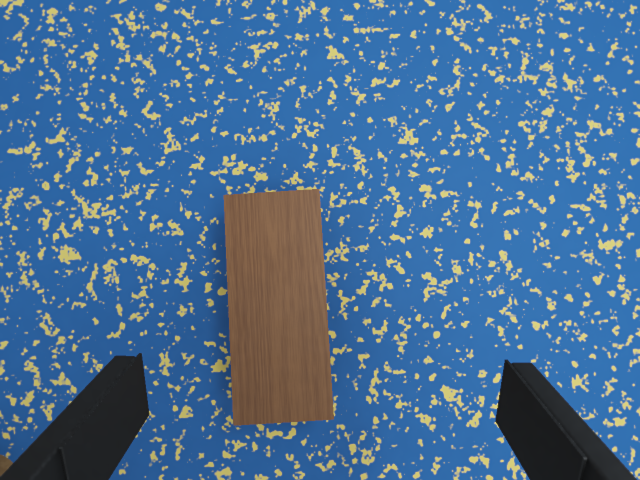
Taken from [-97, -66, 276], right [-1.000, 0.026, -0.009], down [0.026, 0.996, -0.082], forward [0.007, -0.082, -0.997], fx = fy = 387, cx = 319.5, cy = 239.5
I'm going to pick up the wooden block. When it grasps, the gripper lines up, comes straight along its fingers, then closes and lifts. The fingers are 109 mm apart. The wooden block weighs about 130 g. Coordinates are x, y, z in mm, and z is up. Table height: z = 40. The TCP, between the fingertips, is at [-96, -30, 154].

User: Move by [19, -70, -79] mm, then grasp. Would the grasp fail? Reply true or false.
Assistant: false

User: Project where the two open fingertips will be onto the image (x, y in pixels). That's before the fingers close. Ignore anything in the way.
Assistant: [179, 206] and [386, 208]

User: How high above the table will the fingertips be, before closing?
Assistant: 35 mm
